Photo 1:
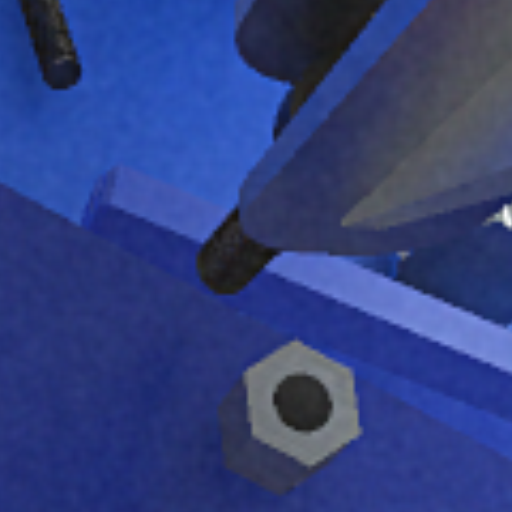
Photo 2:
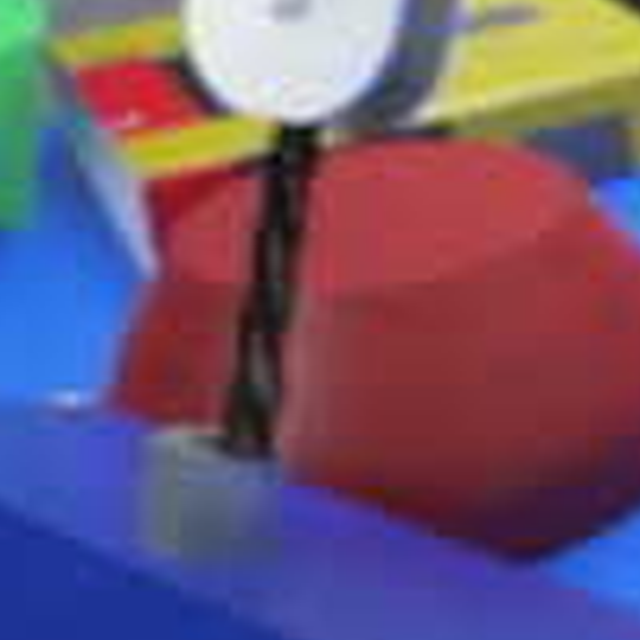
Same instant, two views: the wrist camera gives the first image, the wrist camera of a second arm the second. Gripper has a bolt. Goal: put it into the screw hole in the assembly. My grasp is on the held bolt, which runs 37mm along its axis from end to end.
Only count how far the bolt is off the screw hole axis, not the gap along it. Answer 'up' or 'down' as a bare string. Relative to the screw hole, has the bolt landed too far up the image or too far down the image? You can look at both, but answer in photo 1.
up
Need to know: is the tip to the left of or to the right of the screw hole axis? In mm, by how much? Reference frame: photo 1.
9.1 mm left
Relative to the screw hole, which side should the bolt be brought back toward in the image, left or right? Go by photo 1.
Right
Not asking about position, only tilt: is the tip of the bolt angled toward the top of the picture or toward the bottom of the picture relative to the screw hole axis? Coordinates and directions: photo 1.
Up
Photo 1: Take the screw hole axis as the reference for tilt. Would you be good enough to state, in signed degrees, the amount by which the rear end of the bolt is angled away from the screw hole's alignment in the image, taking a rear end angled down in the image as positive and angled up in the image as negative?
+8°
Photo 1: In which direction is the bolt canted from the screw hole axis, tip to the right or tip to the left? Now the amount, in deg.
1° left
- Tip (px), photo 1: [223, 266]
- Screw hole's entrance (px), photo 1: [302, 402]
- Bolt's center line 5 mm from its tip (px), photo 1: [238, 250]
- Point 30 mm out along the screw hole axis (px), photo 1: [422, 271]
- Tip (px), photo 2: [244, 458]
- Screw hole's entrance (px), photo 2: [218, 443]
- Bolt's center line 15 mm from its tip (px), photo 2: [271, 287]
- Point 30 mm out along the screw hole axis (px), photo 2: [253, 120]
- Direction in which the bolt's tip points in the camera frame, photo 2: [-0.15, 0.98, -0.14]
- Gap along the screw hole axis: 2.3 mm
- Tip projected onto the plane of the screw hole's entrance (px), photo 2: [241, 484]
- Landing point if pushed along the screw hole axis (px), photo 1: [217, 276]
